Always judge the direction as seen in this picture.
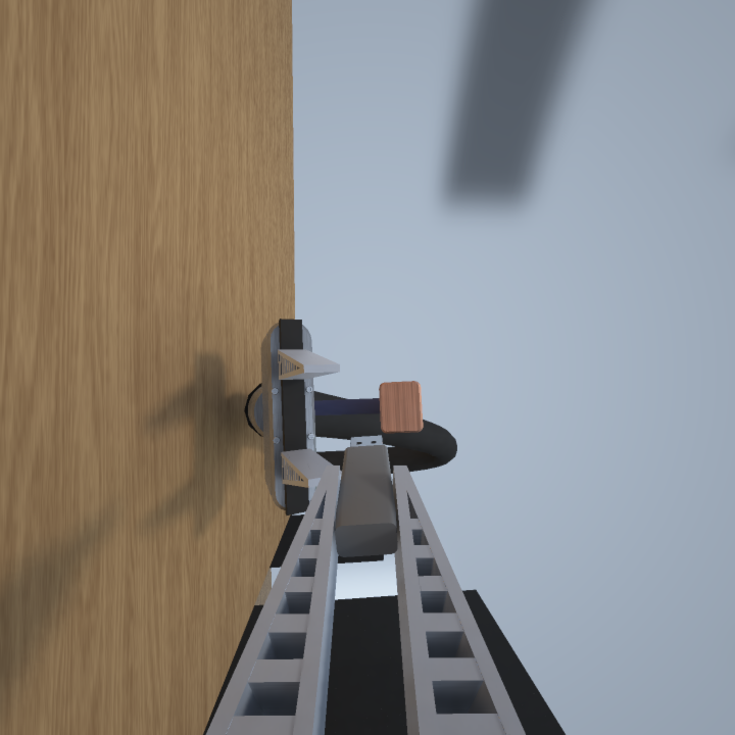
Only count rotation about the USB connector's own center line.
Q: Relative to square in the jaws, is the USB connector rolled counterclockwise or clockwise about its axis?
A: Counterclockwise
